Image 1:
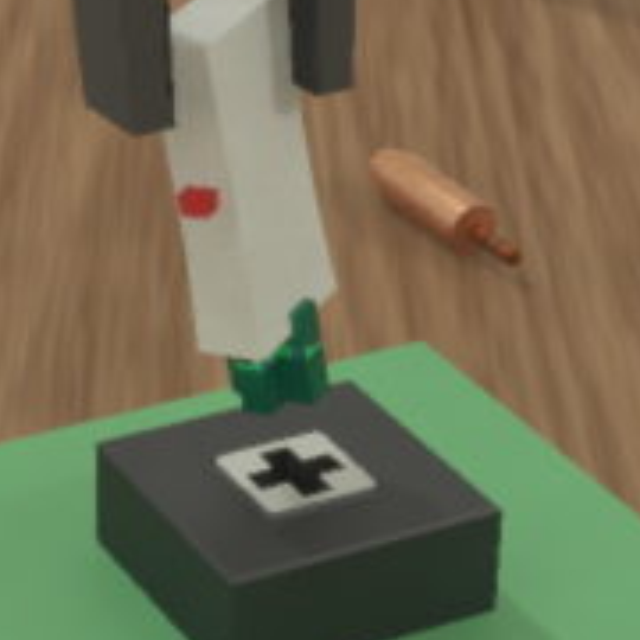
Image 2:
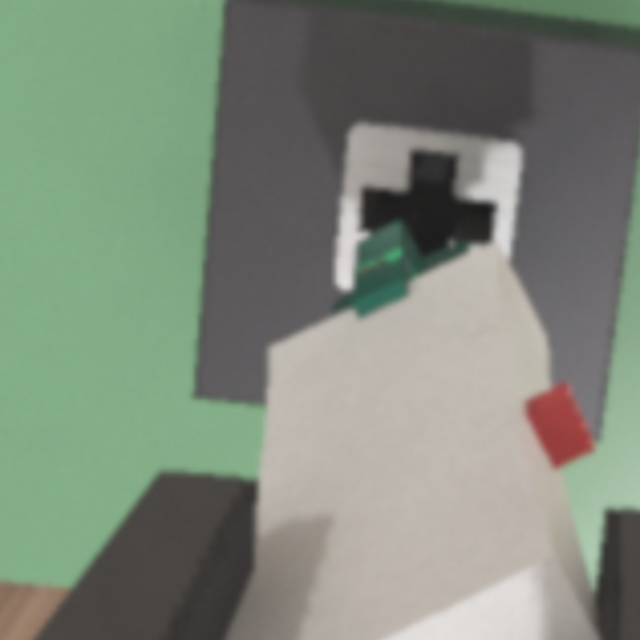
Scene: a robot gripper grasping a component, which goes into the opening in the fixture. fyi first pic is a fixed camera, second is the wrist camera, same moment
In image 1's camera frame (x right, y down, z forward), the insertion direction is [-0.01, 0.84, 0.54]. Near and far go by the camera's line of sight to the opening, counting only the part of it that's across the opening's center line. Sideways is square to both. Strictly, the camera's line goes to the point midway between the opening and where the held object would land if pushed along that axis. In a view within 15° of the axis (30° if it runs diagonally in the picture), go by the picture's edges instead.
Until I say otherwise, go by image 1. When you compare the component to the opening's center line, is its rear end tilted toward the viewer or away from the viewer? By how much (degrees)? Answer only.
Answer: Toward, 1 deg
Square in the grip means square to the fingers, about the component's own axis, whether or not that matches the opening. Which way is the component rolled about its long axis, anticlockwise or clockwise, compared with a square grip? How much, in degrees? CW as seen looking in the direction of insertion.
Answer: Anticlockwise, 30 deg
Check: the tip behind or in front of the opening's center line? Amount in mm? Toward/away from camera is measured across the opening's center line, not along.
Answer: Behind, 3.3 mm
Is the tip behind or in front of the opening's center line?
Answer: Behind
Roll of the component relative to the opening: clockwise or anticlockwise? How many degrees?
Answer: Anticlockwise, 31 deg
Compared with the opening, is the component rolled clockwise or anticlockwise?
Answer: Anticlockwise
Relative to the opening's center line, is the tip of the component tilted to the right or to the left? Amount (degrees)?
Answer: Right, 10 deg
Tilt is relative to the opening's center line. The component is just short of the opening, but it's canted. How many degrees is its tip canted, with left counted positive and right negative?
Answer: -10°
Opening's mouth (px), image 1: (295, 471)
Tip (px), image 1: (281, 392)
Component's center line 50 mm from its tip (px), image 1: (225, 82)
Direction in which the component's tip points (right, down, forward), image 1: [0.16, 0.82, 0.54]
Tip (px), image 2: (411, 288)
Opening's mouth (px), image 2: (427, 216)
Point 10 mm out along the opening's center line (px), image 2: (413, 243)
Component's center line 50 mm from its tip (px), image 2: (414, 603)
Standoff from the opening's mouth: 11.6 mm
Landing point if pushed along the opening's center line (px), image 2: (427, 253)
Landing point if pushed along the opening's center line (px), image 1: (280, 459)
